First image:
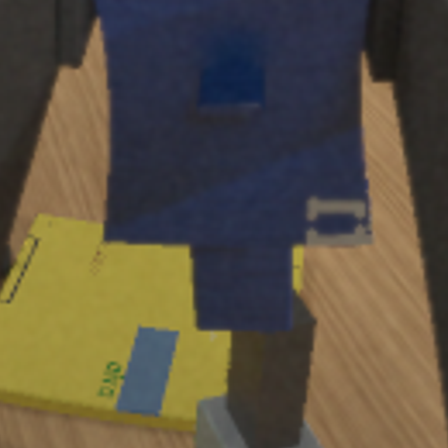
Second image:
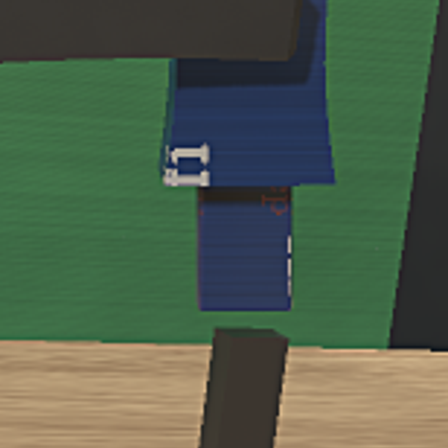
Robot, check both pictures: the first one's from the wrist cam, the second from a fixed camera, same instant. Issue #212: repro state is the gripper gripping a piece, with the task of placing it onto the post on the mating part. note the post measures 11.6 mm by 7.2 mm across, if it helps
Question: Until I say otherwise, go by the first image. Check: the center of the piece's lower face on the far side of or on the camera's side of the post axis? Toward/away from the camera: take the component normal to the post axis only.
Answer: camera's side
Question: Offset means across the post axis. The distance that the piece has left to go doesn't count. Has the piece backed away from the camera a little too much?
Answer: No
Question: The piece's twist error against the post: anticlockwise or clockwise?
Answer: The twist error is clockwise.
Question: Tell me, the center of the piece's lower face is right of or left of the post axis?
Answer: left
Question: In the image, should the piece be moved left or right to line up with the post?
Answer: Right
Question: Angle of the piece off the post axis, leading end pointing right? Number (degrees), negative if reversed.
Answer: 4
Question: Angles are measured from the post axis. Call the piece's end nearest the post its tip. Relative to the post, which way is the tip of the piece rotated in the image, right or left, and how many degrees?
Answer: Right, 4 degrees
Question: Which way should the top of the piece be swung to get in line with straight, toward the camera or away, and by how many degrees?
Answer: Away from the camera, 7°
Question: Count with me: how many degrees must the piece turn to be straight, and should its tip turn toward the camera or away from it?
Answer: 7 degrees, toward the camera.
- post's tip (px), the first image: (274, 300)
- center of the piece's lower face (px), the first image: (245, 288)
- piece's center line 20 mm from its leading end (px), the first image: (243, 184)
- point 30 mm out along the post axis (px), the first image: (290, 127)
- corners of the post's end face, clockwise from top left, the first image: (234, 281), (283, 271), (316, 320), (265, 331)
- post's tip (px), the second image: (251, 332)
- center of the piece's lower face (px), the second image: (243, 306)
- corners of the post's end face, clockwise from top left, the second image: (214, 327), (271, 328), (289, 338), (231, 337)
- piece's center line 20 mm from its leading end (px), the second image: (244, 196)
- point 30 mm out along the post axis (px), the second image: (274, 169)
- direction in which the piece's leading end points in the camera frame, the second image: [0.00, 0.99, 0.17]
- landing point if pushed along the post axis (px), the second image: (240, 326)
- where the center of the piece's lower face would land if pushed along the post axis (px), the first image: (244, 307)
